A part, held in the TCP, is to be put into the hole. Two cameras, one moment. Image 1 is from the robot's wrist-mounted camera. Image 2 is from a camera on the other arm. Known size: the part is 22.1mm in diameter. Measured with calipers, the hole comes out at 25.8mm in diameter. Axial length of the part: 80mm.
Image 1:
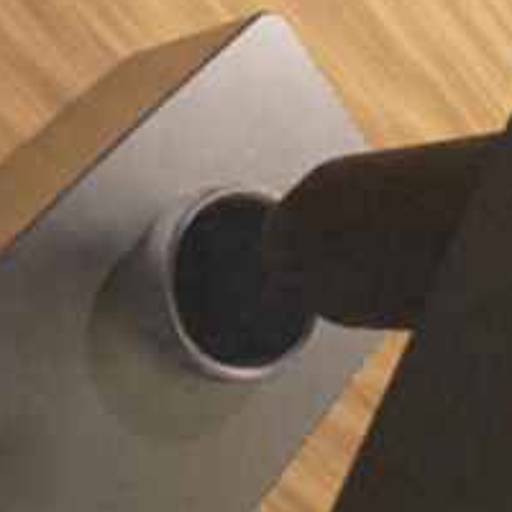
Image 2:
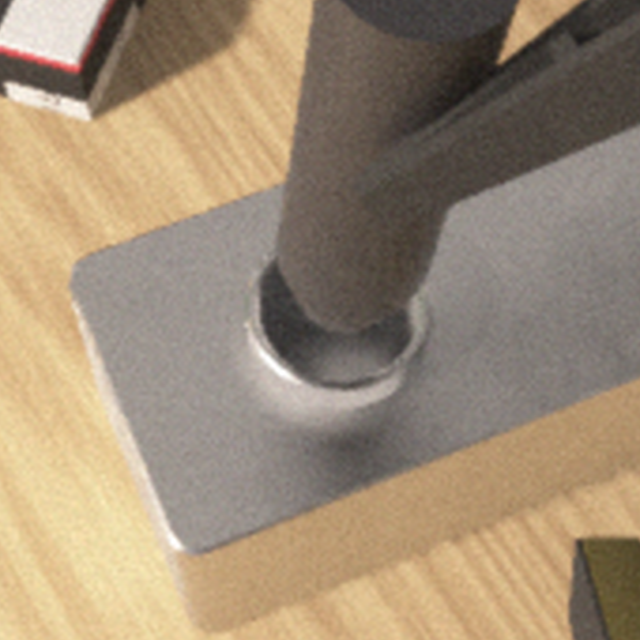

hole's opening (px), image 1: [249, 283]
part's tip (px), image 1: [301, 244]
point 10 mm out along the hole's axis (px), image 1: [290, 283]
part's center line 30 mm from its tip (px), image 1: [439, 237]
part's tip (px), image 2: [343, 292]
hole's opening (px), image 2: [339, 305]
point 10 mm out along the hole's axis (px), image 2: [339, 276]
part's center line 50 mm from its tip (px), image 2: [387, 111]
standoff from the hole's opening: 15.8 mm
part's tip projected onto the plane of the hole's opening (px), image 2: [342, 338]
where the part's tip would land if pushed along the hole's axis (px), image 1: [236, 247]
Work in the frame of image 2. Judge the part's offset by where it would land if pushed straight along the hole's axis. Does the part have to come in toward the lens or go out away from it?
out
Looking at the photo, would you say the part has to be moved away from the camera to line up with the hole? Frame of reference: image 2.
Yes
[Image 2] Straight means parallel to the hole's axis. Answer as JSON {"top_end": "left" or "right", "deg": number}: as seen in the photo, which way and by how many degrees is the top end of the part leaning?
{"top_end": "right", "deg": 6}
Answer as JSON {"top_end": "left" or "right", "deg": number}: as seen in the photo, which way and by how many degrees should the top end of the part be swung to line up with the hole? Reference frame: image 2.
{"top_end": "left", "deg": 6}
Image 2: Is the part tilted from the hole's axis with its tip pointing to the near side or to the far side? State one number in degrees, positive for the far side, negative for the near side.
1
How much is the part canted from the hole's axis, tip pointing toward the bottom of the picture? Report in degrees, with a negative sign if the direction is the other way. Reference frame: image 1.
-1
